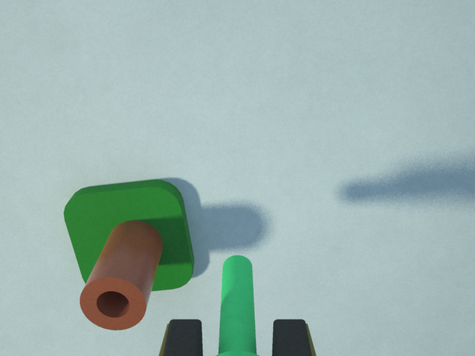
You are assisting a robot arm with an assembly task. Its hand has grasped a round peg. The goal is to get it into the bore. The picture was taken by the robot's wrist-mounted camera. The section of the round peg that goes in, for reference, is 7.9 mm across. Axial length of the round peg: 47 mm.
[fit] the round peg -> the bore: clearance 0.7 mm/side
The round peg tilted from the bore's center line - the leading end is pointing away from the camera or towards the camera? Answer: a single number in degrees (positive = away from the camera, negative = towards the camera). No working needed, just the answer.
0
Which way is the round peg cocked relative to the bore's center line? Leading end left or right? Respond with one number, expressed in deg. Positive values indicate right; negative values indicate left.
0
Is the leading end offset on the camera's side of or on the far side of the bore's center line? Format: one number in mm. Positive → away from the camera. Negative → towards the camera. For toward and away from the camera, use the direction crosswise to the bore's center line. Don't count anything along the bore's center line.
-20.0
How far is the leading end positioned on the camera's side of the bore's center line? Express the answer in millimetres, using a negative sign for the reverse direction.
20.0
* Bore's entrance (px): (113, 304)
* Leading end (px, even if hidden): (237, 266)
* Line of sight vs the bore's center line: 41°
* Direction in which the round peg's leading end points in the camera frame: [0.00, -0.41, 0.91]
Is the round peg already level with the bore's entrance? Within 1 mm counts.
Yes
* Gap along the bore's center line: 0.2 mm
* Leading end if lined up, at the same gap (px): (112, 304)
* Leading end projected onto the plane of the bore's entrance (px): (237, 266)
